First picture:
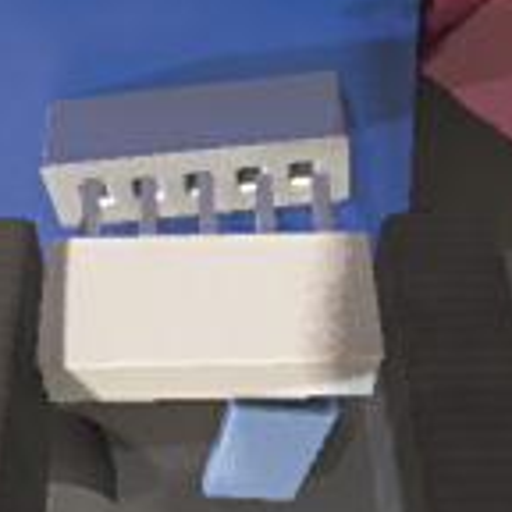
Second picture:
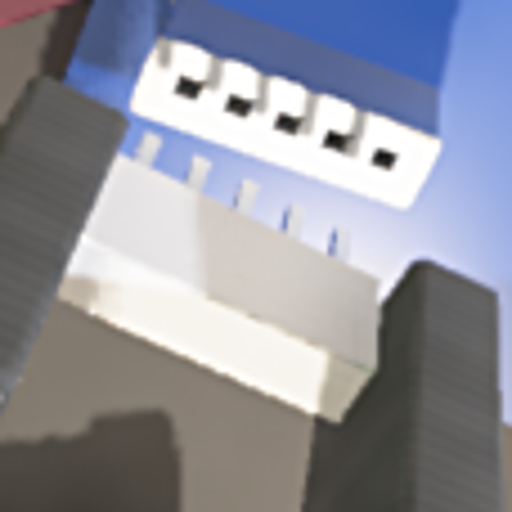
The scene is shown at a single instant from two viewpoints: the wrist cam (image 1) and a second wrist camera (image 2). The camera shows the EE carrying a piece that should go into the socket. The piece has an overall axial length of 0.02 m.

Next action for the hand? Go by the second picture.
Swing the piece's rear end 4 degrees to the far side, pivoting on its leading end. Twist it 7 degrees counterclockwise, as seen from its rear end. Move the piece 2.2 mm right and 4.7 mm to the near side. Then push it straight in.
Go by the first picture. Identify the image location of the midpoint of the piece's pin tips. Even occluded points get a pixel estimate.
(206, 180)
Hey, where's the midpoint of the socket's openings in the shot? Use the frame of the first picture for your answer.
(197, 183)
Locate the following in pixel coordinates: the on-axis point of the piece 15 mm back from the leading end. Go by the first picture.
(209, 323)
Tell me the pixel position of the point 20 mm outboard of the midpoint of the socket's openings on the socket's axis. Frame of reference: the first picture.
(199, 356)
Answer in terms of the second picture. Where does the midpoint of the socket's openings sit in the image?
(286, 124)
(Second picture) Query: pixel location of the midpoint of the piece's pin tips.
(247, 188)
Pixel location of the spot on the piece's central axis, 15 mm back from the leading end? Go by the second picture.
(222, 290)
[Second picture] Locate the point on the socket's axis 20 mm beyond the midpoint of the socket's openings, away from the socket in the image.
(254, 264)
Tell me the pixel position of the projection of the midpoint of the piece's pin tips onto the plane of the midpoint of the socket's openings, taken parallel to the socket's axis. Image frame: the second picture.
(254, 159)
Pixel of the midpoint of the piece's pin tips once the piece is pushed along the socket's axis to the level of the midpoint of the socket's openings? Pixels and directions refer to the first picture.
(205, 144)
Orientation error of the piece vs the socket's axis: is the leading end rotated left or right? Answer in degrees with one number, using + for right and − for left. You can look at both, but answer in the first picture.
-1
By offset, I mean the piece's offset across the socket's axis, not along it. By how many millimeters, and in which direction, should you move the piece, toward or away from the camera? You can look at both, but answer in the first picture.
5.2 mm away from the camera
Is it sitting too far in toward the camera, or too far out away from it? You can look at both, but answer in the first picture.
Too far in toward the camera
